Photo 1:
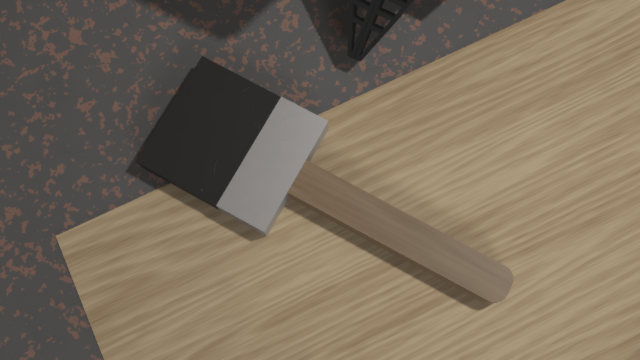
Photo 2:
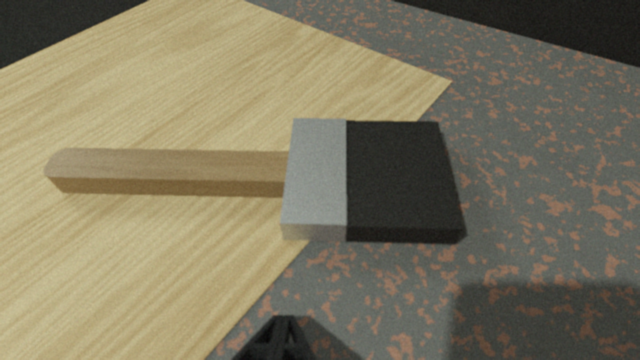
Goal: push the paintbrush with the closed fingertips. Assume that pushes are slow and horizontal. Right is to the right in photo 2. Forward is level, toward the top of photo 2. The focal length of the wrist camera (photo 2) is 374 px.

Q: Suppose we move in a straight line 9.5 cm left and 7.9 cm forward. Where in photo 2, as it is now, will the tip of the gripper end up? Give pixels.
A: (95, 153)

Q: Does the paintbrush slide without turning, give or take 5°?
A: No.

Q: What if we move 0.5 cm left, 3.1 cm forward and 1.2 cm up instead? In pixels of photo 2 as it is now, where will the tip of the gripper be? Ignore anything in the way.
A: (271, 224)
